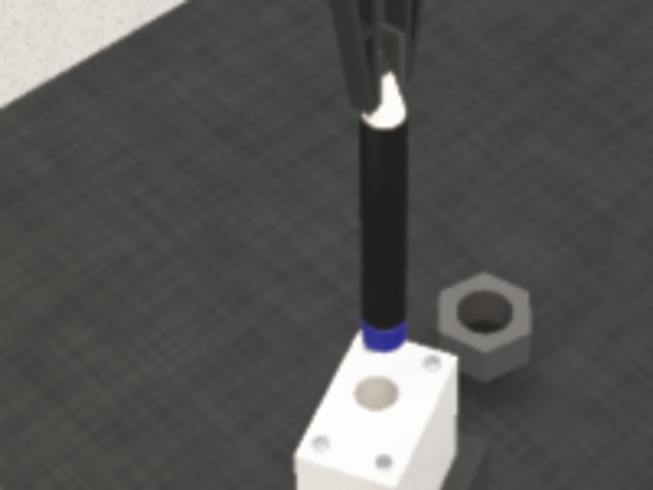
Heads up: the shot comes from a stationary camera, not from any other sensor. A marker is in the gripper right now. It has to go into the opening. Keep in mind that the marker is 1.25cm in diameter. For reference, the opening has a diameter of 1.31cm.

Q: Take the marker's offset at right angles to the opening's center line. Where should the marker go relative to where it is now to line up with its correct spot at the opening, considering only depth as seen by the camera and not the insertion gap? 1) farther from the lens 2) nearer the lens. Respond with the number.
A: 1
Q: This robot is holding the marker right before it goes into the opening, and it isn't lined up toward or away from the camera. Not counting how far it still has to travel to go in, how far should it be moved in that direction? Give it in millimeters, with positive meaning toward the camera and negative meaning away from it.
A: -2.2 mm
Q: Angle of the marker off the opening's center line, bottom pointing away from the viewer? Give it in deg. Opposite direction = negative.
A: -0.5
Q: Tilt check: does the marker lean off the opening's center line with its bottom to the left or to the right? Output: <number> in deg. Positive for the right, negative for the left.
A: -0.8
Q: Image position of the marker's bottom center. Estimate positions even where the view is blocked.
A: (384, 338)
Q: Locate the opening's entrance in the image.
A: (376, 391)
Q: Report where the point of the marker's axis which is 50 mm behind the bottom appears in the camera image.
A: (383, 214)
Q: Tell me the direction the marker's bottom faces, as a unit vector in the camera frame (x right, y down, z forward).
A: [0.00, 0.74, 0.67]
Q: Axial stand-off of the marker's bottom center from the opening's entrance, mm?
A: 25.9 mm
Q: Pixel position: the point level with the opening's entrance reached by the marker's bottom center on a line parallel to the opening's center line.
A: (385, 397)
